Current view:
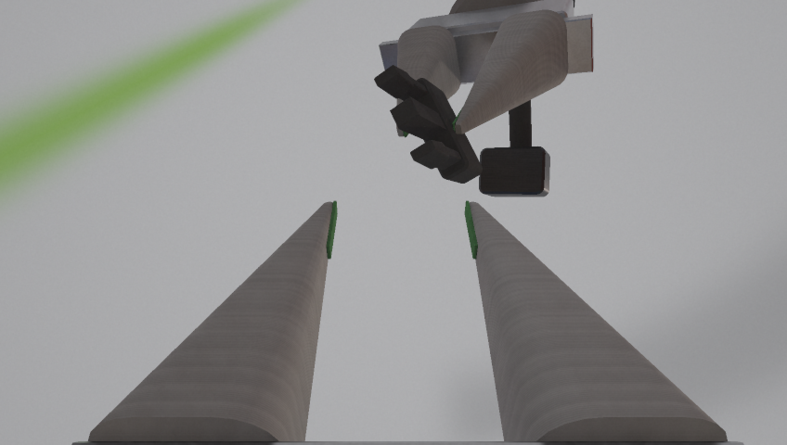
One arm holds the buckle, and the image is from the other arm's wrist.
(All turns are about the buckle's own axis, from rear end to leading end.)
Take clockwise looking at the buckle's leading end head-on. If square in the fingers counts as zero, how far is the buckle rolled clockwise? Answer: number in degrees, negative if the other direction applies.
-29
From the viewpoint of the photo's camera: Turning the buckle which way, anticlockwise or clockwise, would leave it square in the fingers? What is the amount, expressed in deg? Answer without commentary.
clockwise, 29°
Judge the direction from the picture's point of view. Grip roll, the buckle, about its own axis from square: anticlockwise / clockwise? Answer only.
anticlockwise
